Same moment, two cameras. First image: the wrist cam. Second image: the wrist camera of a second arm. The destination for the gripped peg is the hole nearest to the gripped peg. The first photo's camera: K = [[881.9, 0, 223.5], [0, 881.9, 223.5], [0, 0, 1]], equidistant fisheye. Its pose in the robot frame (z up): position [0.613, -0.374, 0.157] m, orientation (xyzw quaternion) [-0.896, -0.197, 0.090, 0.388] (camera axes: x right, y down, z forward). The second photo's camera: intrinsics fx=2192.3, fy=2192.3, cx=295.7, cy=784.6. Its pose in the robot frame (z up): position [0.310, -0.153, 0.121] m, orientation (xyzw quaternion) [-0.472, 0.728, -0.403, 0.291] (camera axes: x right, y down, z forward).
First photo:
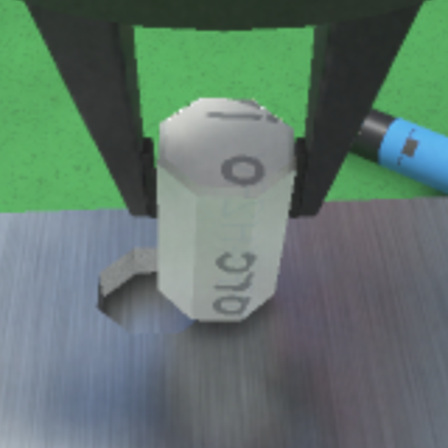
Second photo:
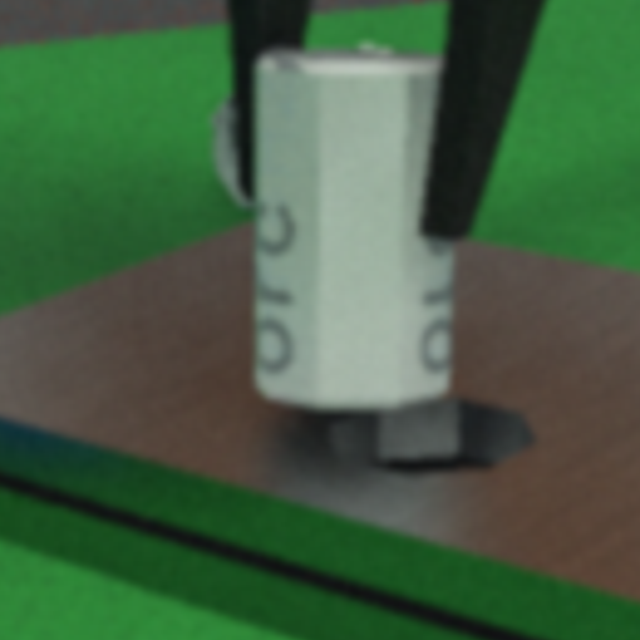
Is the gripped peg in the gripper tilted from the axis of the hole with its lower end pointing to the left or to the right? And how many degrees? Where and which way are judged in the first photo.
3° left
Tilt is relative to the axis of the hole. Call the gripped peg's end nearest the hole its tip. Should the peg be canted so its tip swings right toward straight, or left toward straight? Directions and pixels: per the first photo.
Right
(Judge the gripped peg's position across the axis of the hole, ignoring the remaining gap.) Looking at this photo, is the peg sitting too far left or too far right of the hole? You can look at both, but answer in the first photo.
It's sitting too far right.
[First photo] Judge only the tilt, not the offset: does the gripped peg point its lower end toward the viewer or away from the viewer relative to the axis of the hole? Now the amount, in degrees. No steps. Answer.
8° away
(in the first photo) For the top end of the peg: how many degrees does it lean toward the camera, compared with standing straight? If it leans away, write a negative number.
+8°
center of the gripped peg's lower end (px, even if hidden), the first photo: [216, 275]
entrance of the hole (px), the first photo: [156, 288]
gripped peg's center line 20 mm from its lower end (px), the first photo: [221, 215]
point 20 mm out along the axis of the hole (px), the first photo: [150, 219]
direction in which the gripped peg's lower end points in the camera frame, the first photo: [-0.05, 0.62, 0.78]
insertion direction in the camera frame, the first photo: [0.01, 0.73, 0.68]
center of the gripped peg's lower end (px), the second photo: [350, 389]
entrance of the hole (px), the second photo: [432, 434]
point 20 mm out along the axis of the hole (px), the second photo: [430, 278]
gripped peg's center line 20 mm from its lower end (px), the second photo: [353, 230]
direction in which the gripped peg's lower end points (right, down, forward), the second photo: [-0.01, 0.93, 0.38]
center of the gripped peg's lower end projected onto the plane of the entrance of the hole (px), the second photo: [351, 414]
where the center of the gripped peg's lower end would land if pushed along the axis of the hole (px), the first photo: [216, 286]
